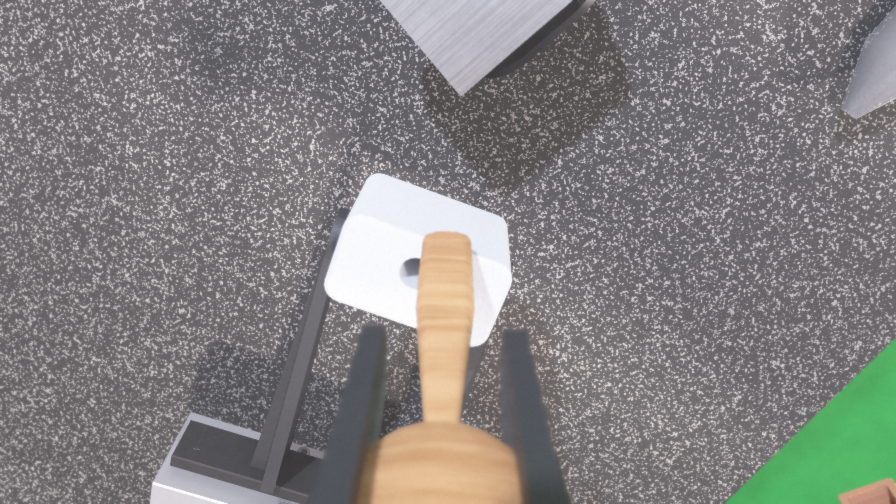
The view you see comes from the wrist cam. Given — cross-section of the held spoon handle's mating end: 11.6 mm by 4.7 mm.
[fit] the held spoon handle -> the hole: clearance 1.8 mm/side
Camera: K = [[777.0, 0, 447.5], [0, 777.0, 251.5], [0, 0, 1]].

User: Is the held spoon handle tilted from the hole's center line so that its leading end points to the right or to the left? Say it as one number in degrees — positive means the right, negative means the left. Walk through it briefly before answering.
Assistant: Leading end at (446, 236)
50 mm back along its center line: (444, 334)
If it were straight, that would be at (434, 332)
The difference has a component of 9.7 px to the right
At about 5.55 px/mm, that's 9.7 / 5.55 = 1.7 mm
Its tail end leans asin(1.7 / 50) = 2° that way, so its leading end points to the left
Answer: -2

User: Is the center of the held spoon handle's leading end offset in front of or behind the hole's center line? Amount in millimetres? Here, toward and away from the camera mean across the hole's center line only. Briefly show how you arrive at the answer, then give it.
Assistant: Leading end at (446, 236), hole at (428, 278)
Gap along the axis ≈ 0.6 mm
Pushed straight in, it lands at (447, 235)
Its miss has a component of 44.4 px toward the viewer
Scale that way ≈ 3.81 px/mm
Offset = 44.4 / 3.81 = 11.7 mm
Answer: in front, 11.7 mm

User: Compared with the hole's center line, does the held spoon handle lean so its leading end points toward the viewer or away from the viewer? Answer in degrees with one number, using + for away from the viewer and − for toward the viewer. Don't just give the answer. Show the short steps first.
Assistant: If it were straight, the held spoon handle would be seen about 20° from end-on
It's seen about 21° from end-on
Its tail end leans 21 - 20 = 1° away from the viewer, so its leading end points toward the viewer
Answer: -1

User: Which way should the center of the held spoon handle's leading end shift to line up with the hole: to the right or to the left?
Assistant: left

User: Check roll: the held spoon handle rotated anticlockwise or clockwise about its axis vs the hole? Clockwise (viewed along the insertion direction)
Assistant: anticlockwise

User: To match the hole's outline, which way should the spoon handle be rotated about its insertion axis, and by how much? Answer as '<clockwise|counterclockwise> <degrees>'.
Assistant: clockwise 19

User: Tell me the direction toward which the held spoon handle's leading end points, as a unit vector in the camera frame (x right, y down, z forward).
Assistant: [0.01, -0.37, 0.93]

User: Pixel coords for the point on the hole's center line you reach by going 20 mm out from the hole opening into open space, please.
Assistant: (423, 313)

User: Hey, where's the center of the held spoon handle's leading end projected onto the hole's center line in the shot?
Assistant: (428, 279)

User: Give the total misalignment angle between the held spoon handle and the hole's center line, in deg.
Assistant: 2 degrees
